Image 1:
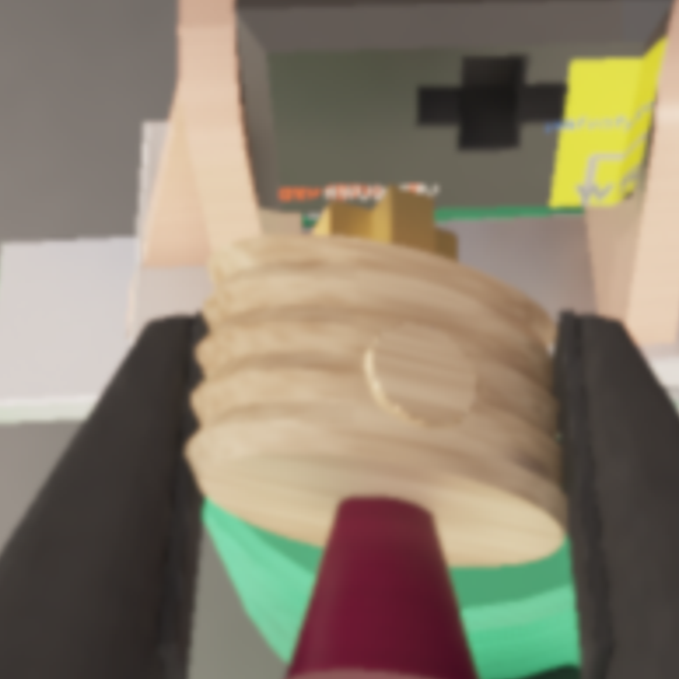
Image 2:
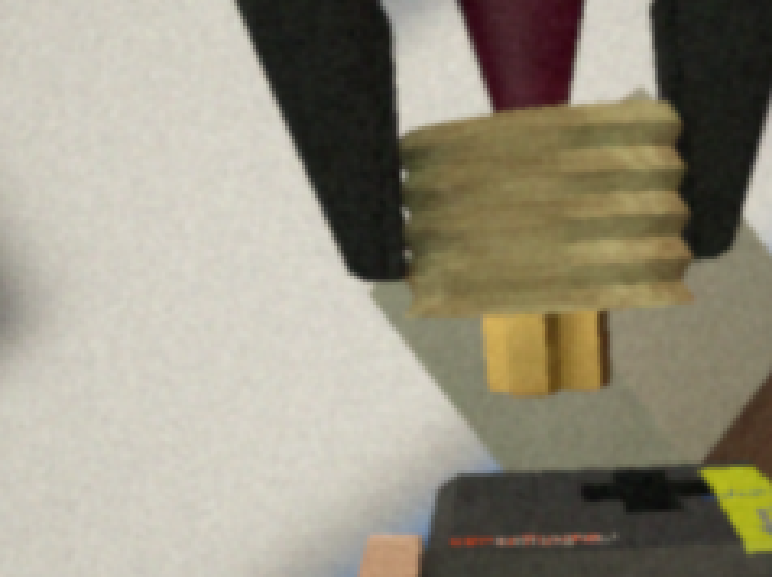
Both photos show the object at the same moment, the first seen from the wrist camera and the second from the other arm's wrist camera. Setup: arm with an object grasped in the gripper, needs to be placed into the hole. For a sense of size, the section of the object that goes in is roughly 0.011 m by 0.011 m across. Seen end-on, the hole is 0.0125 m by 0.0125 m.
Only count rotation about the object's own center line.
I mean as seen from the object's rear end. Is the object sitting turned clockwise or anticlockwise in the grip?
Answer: Clockwise

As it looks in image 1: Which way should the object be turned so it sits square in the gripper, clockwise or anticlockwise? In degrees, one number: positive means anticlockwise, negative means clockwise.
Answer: 22

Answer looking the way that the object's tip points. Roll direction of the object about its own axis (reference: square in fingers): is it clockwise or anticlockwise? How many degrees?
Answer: 22° clockwise
